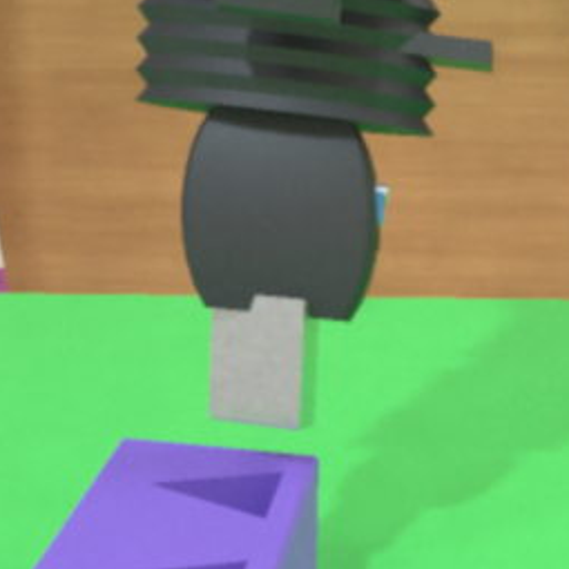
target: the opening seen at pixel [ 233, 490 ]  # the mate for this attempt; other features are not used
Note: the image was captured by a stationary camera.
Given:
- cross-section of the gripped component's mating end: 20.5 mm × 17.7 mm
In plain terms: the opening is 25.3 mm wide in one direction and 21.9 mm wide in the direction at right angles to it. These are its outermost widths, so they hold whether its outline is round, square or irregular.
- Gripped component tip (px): x=274, y=425
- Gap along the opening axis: 7.1 mm
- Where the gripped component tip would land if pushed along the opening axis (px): x=273, y=462

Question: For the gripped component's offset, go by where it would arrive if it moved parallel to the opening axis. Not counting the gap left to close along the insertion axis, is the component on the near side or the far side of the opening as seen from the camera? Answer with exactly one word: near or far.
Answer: far

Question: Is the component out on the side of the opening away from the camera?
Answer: Yes

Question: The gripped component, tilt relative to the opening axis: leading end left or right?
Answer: Left

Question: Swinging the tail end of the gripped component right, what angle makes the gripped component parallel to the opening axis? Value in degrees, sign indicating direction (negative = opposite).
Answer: -2

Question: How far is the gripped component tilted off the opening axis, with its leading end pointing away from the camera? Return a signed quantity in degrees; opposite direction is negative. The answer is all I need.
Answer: -15

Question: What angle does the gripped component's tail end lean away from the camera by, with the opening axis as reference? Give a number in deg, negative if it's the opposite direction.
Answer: +15

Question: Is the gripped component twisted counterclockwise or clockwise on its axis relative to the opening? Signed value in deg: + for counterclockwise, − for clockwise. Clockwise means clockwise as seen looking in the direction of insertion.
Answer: -2
